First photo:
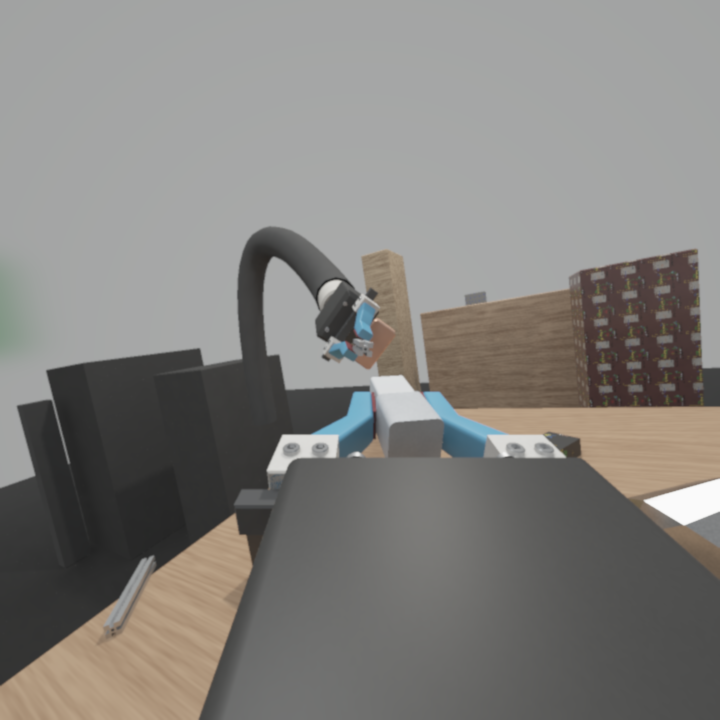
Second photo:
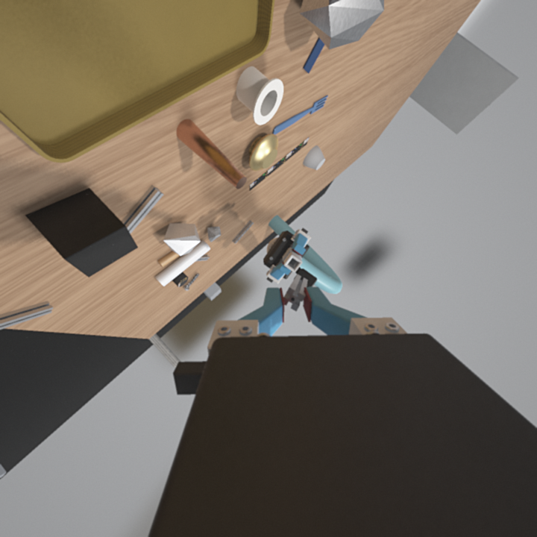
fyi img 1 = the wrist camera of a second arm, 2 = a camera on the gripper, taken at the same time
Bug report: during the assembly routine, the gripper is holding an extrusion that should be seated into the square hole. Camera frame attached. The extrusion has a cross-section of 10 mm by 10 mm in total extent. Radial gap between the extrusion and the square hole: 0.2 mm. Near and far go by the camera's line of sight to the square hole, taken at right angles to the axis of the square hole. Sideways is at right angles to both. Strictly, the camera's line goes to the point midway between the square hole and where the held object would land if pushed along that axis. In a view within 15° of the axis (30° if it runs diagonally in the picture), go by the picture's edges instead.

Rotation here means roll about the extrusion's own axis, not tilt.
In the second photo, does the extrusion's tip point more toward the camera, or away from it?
away
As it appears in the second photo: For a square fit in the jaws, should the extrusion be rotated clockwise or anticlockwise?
anticlockwise
